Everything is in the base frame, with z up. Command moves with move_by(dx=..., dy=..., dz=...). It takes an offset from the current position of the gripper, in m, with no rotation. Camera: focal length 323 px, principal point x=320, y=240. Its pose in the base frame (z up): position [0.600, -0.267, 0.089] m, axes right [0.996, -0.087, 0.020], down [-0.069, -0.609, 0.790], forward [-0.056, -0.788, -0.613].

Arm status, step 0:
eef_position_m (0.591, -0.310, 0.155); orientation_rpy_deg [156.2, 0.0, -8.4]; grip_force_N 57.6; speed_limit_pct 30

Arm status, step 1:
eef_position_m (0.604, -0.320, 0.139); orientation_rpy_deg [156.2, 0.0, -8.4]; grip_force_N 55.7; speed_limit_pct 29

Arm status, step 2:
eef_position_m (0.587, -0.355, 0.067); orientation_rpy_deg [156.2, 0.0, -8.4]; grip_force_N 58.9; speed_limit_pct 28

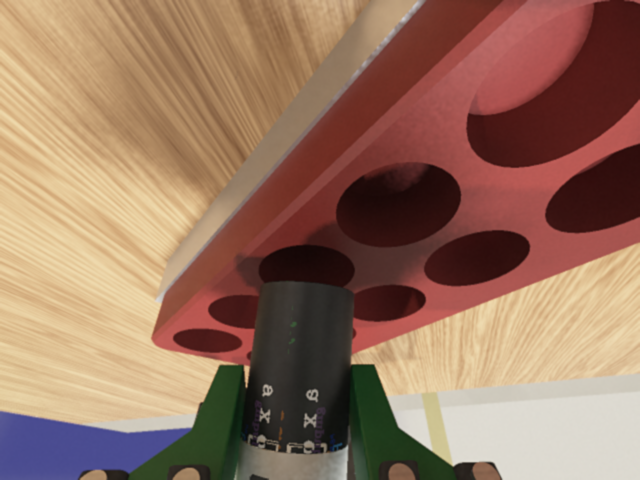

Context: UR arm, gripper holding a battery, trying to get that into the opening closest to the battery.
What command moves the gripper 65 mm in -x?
move_by(dx=-0.065, dy=0.000, dz=0.000)
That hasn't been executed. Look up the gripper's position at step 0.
(0.591, -0.310, 0.155)
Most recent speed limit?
28%
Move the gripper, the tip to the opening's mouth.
move_by(dx=0.000, dy=0.000, dz=-0.005)
